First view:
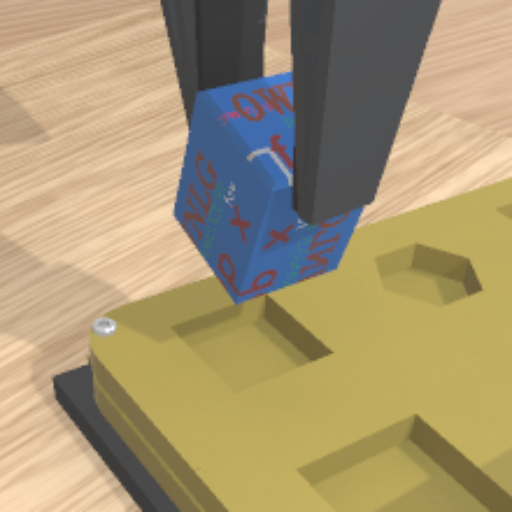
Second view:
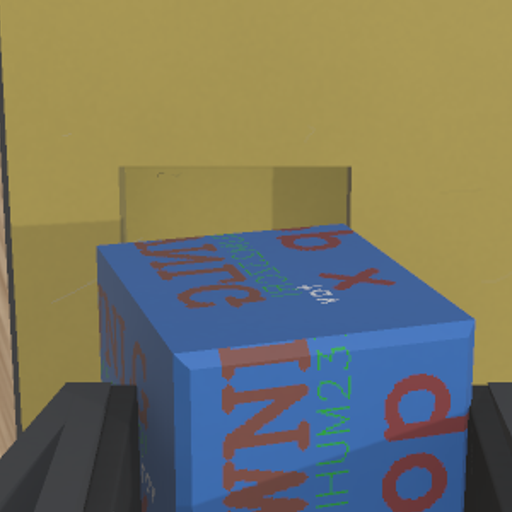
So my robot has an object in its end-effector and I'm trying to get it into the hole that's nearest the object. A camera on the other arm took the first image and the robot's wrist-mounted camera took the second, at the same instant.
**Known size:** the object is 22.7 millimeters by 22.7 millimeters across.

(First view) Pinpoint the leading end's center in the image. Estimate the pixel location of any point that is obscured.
(254, 245)
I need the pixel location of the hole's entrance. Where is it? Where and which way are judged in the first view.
(251, 339)
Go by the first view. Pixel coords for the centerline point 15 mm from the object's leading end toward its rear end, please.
(273, 185)
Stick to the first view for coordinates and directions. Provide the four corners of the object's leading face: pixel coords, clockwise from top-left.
(178, 220), (270, 193), (328, 270), (236, 302)
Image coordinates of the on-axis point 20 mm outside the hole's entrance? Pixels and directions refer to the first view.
(256, 254)
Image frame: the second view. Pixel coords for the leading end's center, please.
(221, 350)
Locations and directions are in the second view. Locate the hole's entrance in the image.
(235, 277)
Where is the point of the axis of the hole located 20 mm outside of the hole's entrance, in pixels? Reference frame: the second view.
(232, 344)
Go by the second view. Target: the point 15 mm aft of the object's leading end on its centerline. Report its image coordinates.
(272, 414)
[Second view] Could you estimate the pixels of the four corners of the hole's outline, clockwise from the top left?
(118, 166), (351, 166), (347, 382), (125, 382)
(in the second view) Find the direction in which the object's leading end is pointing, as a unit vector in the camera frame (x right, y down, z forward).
[-0.30, -0.28, 0.91]
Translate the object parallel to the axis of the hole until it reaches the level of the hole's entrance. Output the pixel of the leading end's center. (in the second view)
(226, 277)
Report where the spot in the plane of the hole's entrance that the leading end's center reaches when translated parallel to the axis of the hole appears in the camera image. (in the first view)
(248, 337)
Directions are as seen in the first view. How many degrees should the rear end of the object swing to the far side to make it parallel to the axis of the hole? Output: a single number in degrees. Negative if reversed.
14
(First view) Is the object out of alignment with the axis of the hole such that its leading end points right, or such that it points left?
left
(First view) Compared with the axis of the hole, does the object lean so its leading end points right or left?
left
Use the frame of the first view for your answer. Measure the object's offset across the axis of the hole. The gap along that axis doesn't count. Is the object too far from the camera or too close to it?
Too far from the camera, by 0.7 mm.
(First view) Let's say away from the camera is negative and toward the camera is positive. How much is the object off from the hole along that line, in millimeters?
-0.7 mm
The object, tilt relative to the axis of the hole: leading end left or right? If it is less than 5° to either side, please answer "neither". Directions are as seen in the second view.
left
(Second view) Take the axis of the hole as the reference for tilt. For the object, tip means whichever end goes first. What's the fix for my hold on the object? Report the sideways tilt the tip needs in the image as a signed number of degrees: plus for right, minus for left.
18°
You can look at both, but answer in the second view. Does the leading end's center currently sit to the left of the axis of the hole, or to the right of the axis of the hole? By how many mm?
0.9 mm left
